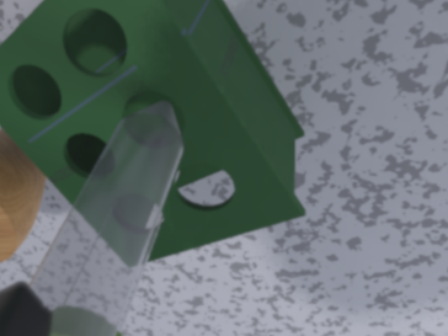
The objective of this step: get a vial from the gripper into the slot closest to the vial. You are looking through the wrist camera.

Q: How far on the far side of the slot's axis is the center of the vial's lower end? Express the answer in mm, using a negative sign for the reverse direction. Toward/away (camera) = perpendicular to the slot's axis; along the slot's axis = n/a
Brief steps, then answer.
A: Tip at (164, 107), slot at (152, 121)
Gap along the axis ≈ 0.4 mm
Pushed straight in, it lands at (164, 106)
Its miss has a component of 18.3 px nearer to the camera
Scale that way ≈ 2.82 px/mm
Offset = 18.3 / 2.82 = 6.5 mm
So: -6.5
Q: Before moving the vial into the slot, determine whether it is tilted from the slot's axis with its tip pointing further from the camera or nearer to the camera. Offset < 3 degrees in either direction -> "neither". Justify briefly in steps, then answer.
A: If it were straight, the vial would be seen about 30° from end-on
It's seen about 36° from end-on
Its tail end leans 36 - 30 = 6° further from the camera, so its tip points nearer to the camera
So: Nearer
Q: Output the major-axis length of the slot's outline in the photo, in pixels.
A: 64 px
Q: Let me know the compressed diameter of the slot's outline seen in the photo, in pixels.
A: 55 px
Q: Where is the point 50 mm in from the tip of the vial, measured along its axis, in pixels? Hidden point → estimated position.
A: (108, 227)
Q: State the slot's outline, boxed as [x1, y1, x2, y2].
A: [121, 91, 184, 148]
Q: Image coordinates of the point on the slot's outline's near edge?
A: (165, 95)
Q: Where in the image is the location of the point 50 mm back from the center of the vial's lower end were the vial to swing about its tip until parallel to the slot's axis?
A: (111, 212)
